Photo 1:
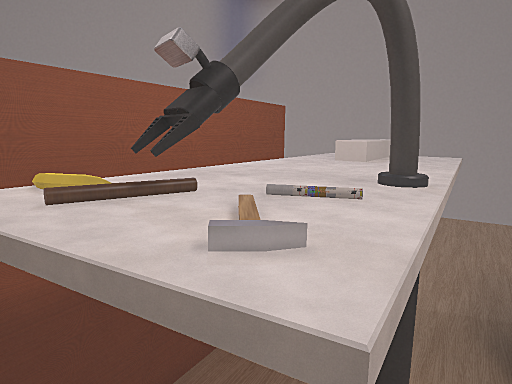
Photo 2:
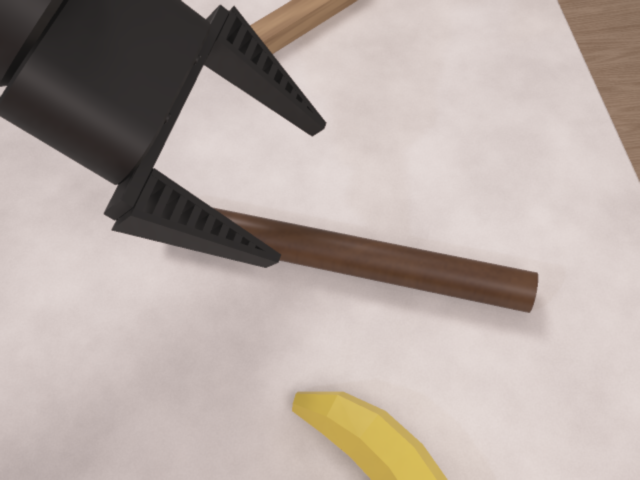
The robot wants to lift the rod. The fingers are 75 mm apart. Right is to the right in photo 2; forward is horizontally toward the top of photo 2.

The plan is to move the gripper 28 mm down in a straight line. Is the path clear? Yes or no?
Yes
